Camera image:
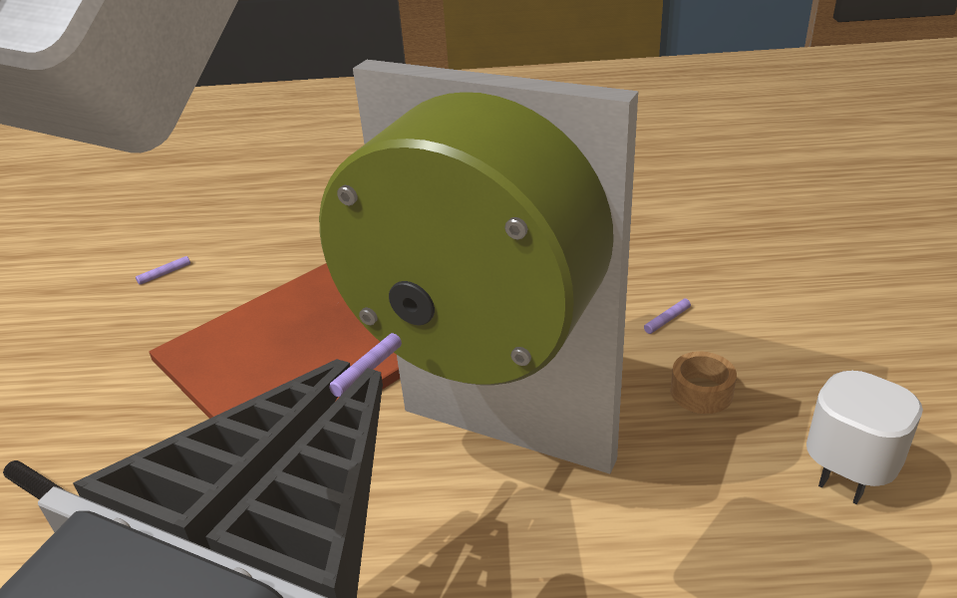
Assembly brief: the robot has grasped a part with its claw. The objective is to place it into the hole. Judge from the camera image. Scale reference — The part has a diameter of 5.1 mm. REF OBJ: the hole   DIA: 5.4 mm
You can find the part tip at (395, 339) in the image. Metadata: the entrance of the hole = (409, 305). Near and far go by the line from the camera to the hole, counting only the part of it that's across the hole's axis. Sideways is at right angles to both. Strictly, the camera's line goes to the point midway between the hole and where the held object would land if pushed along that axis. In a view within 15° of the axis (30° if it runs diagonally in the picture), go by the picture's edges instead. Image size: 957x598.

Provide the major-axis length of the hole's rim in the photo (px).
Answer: 17 px

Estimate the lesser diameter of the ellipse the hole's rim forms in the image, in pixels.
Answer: 11 px

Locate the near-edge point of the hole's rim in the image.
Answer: (413, 300)

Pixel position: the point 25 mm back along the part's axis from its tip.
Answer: (345, 381)

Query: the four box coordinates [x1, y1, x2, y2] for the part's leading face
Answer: [389, 332, 402, 346]

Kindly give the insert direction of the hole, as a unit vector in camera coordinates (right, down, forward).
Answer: [0.44, -0.55, 0.71]

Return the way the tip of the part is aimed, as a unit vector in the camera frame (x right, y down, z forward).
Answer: [0.52, -0.46, 0.72]

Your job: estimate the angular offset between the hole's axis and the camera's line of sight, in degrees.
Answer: 48°

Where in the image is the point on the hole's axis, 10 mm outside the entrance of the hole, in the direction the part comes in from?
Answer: (393, 323)

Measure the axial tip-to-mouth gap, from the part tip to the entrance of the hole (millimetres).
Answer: 7 mm

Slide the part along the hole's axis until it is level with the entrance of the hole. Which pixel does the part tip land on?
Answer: (406, 327)

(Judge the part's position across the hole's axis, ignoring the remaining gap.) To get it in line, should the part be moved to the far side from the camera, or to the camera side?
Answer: To the camera side, 9 mm.

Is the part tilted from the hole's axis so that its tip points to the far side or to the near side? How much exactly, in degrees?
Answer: 0°

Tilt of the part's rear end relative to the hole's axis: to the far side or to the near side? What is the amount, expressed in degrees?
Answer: 0°

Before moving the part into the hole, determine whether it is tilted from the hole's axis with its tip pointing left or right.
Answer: right

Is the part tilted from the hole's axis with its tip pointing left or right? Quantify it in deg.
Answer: right, 7°
